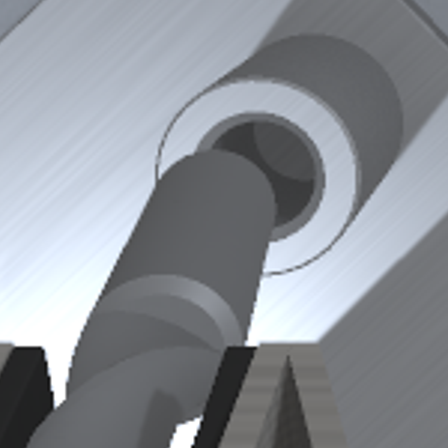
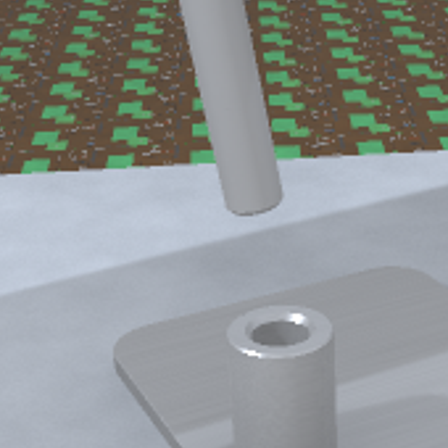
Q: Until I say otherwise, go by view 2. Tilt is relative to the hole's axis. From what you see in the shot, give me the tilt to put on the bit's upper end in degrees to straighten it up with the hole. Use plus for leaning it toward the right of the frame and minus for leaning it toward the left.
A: 9°
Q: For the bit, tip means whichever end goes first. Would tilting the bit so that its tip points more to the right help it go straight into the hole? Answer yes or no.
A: no
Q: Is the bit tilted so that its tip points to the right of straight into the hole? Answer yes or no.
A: yes
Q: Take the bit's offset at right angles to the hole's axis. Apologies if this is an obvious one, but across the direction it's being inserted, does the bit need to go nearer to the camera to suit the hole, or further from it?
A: further
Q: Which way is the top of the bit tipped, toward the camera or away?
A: away
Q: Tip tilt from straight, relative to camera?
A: 3° toward the camera.
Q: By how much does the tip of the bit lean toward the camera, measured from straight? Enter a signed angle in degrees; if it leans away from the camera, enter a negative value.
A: 3°
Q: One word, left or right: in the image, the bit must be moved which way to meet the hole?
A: right
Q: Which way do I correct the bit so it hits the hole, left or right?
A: right
